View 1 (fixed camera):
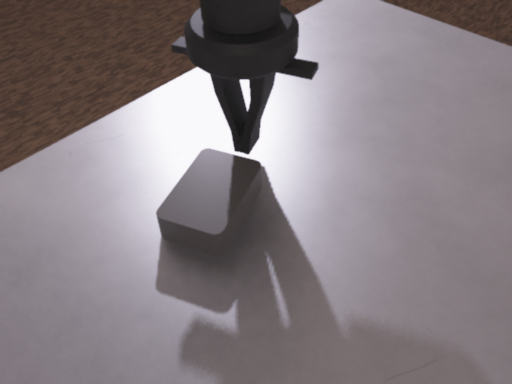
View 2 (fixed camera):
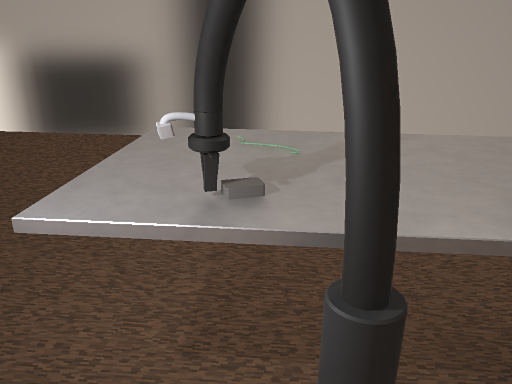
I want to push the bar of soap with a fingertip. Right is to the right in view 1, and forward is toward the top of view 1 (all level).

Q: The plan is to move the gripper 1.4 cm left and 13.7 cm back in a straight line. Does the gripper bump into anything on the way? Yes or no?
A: Yes
